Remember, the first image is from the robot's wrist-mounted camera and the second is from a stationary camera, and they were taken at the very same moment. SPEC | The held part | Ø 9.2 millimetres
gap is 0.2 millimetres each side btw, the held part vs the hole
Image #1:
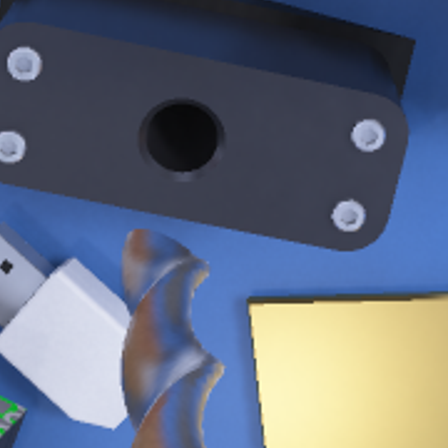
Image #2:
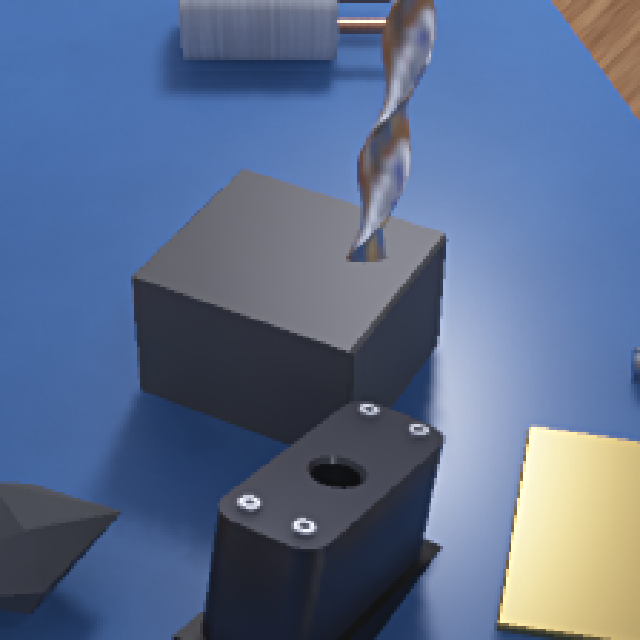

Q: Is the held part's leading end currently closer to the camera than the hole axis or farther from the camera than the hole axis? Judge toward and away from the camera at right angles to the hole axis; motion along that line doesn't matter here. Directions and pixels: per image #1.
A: Closer

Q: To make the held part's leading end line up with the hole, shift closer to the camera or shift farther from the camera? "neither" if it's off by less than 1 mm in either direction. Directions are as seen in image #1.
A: Farther
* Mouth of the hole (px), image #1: [181, 140]
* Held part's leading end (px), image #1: [164, 255]
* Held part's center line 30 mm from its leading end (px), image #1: [173, 383]
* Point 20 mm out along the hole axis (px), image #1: [175, 190]
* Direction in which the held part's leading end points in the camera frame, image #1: [-0.11, -0.26, 0.96]
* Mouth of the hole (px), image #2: [337, 472]
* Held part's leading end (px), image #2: [365, 257]
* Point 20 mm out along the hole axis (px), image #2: [353, 381]
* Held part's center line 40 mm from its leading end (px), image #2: [407, 41]
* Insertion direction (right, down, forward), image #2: [-0.18, 0.88, 0.43]
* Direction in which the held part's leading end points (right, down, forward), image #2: [-0.20, 0.91, 0.36]
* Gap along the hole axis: 45 mm
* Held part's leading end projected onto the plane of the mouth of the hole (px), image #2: [328, 469]
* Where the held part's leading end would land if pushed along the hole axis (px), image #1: [181, 128]
